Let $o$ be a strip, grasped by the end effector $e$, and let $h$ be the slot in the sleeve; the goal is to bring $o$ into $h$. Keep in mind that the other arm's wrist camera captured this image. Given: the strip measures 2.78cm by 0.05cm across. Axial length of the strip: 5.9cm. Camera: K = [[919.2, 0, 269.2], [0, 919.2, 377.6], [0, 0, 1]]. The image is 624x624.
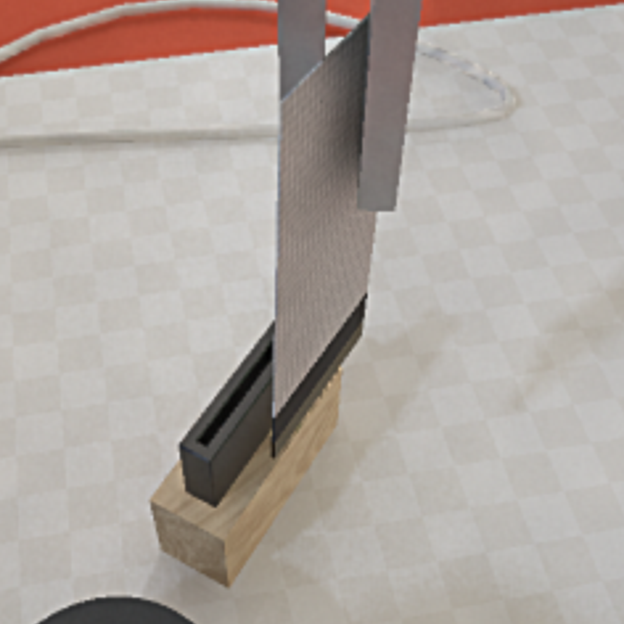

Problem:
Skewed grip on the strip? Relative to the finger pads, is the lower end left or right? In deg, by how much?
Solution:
1° left
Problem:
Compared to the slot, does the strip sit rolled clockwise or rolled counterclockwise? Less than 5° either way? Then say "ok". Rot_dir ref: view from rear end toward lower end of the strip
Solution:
ok
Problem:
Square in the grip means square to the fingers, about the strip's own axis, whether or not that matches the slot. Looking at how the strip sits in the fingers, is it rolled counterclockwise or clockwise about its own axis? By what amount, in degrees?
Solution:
26° clockwise
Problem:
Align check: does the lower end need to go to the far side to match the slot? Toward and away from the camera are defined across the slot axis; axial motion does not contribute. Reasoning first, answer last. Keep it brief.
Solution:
Lower end at [319, 393], slot at [248, 381]
Gap along the axis ≈ 12.6 mm
Pushed straight in, it lands at [316, 438]
Its miss has a component of 57.0 px to the near side
Scale that way ≈ 4.93 px/mm
Offset = 57.0 / 4.93 = 11.6 mm
Answer: Yes
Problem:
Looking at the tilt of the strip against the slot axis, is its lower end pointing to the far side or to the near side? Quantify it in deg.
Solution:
3° to the near side
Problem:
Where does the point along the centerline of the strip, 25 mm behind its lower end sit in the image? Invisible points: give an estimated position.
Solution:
[328, 275]
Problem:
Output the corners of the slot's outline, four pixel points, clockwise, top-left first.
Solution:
[286, 322], [295, 326], [206, 445], [196, 440]
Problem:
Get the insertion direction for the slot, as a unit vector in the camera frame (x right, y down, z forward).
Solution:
[0.01, 0.59, 0.80]
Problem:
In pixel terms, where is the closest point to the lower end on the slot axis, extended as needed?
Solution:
[246, 334]
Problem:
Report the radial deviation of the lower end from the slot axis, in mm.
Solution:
16.2
